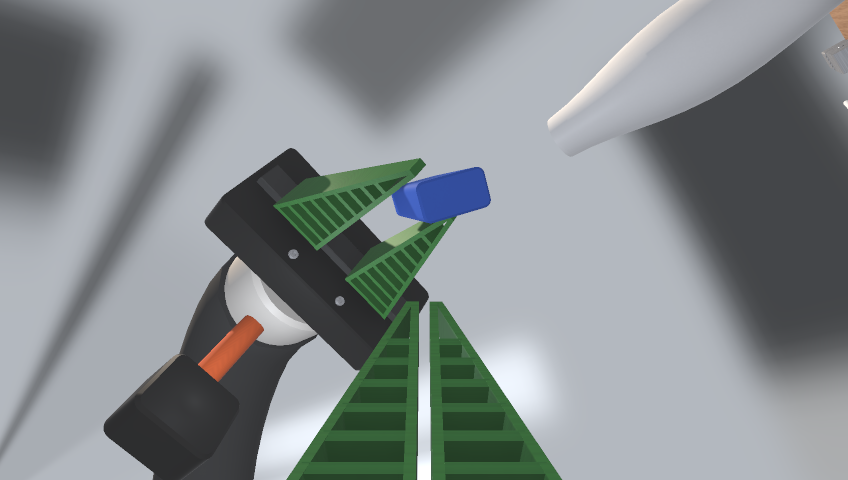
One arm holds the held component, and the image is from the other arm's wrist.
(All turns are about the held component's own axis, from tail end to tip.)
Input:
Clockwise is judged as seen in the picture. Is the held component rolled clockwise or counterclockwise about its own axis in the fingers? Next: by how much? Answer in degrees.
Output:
26° clockwise
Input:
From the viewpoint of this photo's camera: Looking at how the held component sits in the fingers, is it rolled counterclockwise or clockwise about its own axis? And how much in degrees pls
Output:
26° clockwise
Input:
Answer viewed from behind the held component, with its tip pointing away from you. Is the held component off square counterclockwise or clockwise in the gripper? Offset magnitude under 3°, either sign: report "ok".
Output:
Counterclockwise
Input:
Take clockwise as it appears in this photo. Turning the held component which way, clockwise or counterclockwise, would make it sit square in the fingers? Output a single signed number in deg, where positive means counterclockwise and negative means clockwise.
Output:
+26
